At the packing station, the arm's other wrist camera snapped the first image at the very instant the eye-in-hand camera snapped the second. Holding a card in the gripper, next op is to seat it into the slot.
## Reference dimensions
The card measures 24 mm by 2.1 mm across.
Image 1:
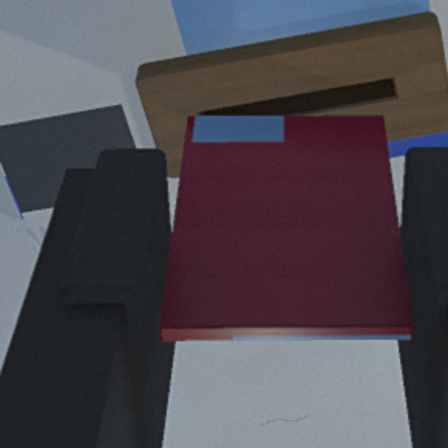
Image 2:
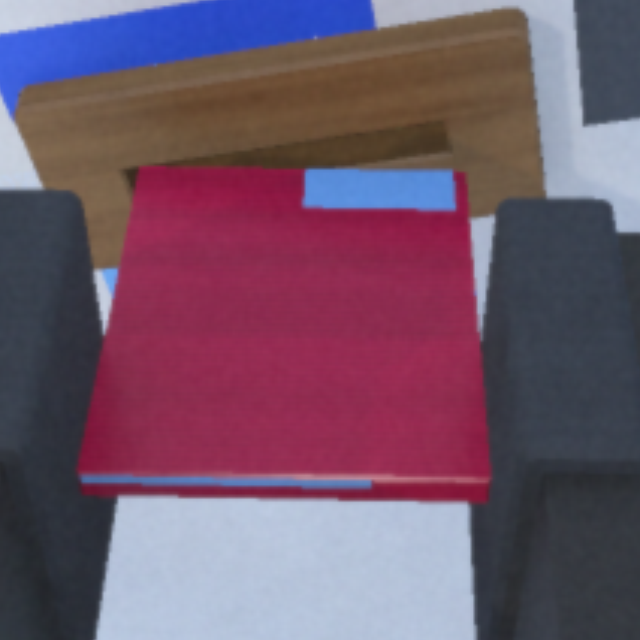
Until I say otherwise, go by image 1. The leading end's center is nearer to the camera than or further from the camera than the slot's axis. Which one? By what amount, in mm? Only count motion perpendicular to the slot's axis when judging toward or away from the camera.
further, 1 mm
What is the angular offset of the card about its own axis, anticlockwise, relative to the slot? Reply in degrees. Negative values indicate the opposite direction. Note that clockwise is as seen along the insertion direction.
-11
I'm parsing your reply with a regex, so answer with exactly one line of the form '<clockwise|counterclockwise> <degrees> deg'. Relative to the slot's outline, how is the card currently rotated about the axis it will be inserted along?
clockwise 11 deg
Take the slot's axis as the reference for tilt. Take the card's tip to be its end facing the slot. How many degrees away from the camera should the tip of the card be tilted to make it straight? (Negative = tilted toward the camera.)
4°
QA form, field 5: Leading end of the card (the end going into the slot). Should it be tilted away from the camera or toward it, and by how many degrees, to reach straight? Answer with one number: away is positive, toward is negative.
4°
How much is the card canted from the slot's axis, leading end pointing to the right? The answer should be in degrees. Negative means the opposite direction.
0
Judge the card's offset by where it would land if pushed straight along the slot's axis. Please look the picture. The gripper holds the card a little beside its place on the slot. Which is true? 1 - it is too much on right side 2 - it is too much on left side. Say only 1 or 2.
2
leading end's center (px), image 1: (285, 121)
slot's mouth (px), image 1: (297, 105)
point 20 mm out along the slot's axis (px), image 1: (300, 209)
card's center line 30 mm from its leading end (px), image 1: (286, 317)
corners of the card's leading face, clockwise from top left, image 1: (187, 115), (383, 114), (382, 127), (188, 128)
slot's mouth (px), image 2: (284, 162)
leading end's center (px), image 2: (302, 179)
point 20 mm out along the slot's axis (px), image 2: (271, 348)
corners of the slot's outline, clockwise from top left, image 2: (123, 171), (444, 123), (449, 154), (134, 200)
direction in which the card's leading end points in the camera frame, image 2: [0.02, -0.71, 0.71]
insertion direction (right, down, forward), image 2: [0.03, -0.75, 0.66]
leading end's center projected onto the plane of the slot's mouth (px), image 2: (304, 157)
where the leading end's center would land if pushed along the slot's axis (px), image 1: (285, 109)
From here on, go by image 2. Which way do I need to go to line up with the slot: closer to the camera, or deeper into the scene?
Deeper into the scene.
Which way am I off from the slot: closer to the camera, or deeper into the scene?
Closer to the camera.
